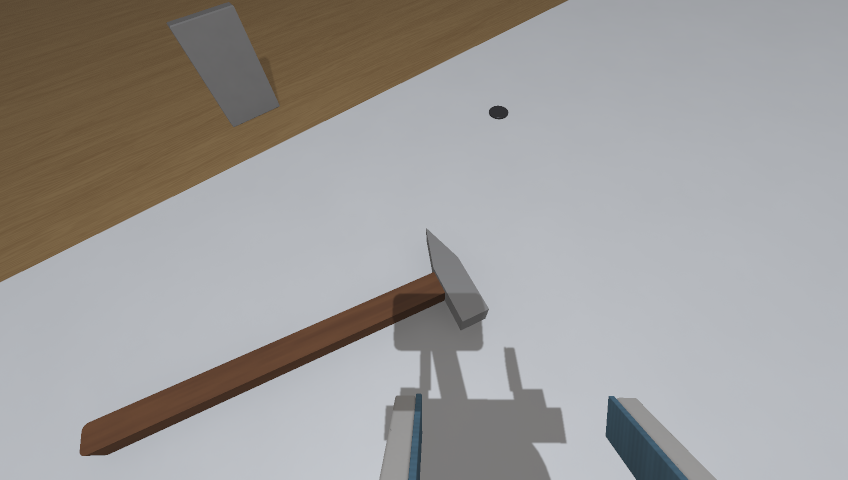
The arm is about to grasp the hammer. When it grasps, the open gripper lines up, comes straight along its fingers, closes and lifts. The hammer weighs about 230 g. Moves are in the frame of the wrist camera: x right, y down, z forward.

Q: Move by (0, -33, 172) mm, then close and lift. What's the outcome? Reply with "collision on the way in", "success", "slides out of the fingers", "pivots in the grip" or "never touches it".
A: success

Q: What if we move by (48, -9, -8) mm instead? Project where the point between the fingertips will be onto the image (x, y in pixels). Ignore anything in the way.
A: (731, 392)

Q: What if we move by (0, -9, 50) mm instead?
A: (479, 327)
